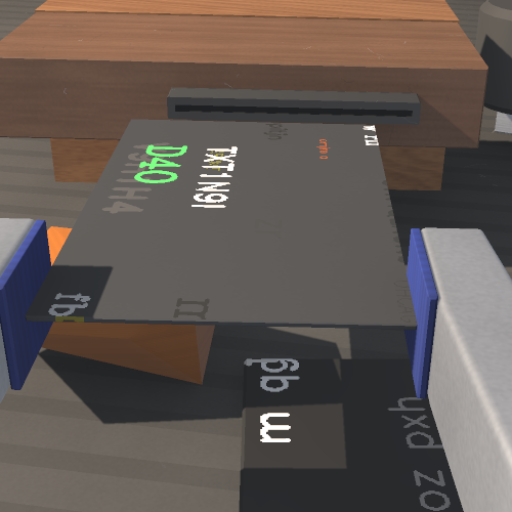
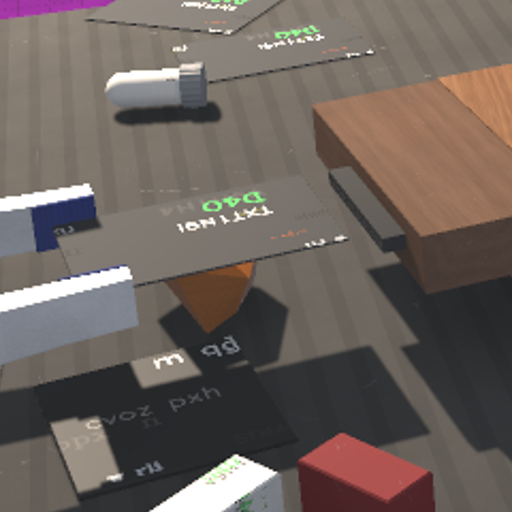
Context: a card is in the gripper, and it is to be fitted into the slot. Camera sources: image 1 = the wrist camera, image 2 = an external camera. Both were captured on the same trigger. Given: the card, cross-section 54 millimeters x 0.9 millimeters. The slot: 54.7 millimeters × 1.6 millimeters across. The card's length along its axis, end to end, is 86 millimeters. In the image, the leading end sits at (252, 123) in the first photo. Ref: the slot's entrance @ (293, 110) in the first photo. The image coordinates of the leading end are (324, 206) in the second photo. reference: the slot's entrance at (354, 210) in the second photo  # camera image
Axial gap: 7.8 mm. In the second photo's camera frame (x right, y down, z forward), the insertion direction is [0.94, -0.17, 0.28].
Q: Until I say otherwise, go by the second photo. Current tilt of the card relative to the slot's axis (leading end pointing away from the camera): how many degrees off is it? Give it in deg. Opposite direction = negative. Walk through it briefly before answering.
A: If it were straight, the card would be seen about 77° from end-on
It's seen about 77° from end-on
Its rear end leans 77 - 77 = 0°
=> 0
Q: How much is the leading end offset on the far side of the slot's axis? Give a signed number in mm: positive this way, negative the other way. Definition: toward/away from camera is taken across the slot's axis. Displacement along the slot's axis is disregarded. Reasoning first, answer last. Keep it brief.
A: The second photo: leading end at (324, 206), slot at (354, 210)
The first photo: leading end at (252, 123), slot at (293, 110)
Let g be the gap along the axis, d the offset away from the second photo's camera, and s the offset downward in the second photo
s ≈ -3.4 mm
In the second photo it looks 9.6 mm out along the axis: 0.97 g + 0.24 d = 9.6
In the first photo it looks -9.0 mm across the axis (right is positive): -0.89 d + 0.45 s = -9.0
Solving: g = 7.8 mm, d = 8.4 mm
=> 8.4
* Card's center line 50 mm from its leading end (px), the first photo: (238, 215)
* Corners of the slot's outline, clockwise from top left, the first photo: (178, 104), (409, 110), (408, 117), (178, 111)
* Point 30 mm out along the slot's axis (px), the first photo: (292, 156)
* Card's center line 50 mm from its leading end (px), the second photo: (176, 237)
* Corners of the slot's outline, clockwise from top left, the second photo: (330, 177), (380, 241), (380, 245), (331, 181)
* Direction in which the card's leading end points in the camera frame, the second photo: [0.94, -0.17, 0.28]
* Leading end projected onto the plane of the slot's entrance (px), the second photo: (346, 201)
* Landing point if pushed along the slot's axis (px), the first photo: (254, 112)
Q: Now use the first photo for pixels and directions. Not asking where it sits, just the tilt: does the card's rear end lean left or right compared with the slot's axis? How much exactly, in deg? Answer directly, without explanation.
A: 0°
